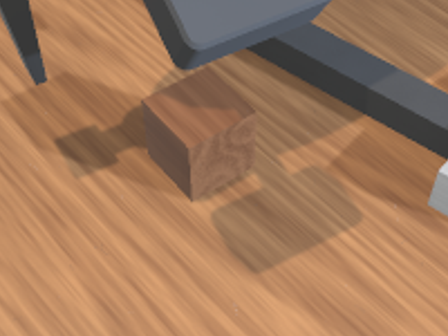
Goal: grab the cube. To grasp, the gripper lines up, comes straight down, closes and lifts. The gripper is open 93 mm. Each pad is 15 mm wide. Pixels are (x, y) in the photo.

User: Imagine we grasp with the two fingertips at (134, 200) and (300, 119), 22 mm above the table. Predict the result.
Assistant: It's held firmly, and lifts cleanly.
